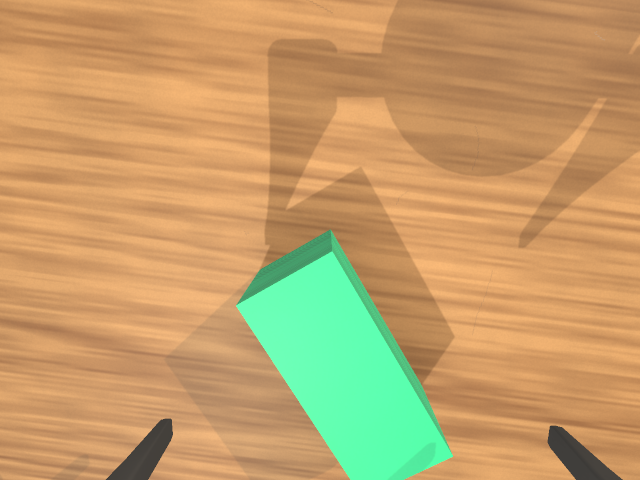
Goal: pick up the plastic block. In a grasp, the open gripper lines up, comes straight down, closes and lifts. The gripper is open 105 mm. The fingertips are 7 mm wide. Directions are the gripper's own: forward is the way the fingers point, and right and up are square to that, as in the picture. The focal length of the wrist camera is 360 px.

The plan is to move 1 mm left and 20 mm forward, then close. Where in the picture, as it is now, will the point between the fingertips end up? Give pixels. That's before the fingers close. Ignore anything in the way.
(350, 386)

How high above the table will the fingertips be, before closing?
48 mm

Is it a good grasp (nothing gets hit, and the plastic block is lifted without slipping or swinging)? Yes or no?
No

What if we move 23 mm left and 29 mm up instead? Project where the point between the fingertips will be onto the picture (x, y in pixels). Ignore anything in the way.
(274, 332)
